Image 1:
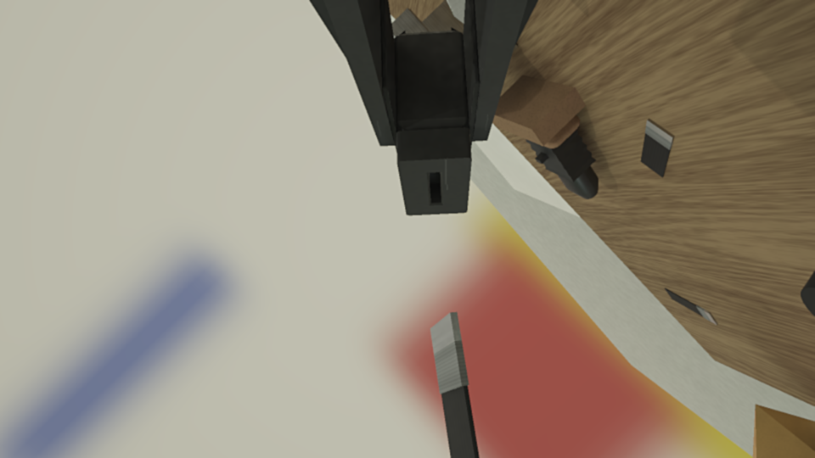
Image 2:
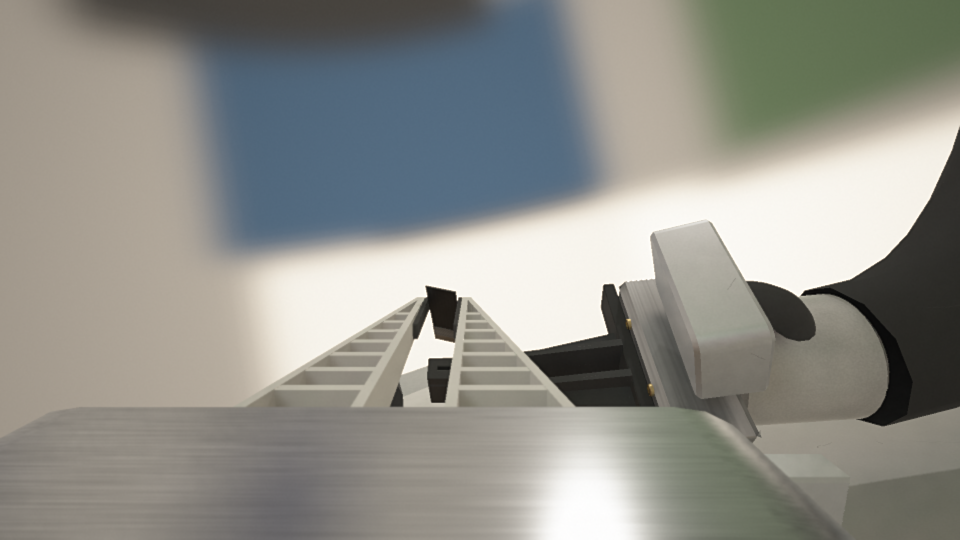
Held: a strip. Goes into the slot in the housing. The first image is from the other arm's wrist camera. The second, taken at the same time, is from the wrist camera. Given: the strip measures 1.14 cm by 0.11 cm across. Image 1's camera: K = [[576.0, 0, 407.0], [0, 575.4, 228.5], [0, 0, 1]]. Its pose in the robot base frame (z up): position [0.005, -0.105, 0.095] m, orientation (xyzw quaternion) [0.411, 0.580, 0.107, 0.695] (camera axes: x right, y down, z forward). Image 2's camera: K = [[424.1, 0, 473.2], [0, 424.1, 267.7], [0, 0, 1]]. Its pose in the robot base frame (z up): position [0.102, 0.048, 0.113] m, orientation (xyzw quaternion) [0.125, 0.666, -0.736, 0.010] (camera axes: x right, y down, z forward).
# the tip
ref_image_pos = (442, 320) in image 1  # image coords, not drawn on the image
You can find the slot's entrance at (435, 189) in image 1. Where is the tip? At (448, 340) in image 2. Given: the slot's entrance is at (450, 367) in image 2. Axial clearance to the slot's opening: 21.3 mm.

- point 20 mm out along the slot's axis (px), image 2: (448, 342)
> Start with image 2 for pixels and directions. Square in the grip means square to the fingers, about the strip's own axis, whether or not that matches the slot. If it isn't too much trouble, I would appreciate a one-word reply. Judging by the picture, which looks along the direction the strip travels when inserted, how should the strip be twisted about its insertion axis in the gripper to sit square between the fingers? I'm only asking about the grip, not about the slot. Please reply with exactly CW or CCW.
CCW
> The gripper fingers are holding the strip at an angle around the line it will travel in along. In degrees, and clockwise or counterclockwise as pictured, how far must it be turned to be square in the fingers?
15 degrees, counterclockwise
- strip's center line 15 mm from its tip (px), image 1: (459, 426)
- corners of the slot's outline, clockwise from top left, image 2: (437, 366), (464, 365), (464, 369), (437, 369)
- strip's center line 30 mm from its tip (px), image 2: (442, 299)
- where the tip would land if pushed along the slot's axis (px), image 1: (436, 189)
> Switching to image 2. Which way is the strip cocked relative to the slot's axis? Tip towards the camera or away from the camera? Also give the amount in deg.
away, 6°
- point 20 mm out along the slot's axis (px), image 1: (441, 312)
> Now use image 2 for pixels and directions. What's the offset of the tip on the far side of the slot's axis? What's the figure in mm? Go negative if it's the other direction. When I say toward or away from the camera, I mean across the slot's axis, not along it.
0
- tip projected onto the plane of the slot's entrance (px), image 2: (450, 368)
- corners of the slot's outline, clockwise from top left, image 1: (428, 173), (440, 172), (441, 204), (430, 204)
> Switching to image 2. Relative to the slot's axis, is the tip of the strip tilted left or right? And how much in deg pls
right, 2°
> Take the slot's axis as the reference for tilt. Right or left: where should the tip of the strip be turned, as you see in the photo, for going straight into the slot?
left
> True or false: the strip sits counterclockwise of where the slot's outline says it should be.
False.
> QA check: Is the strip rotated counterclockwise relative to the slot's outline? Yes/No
No
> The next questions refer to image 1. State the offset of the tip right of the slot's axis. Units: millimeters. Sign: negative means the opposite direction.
0
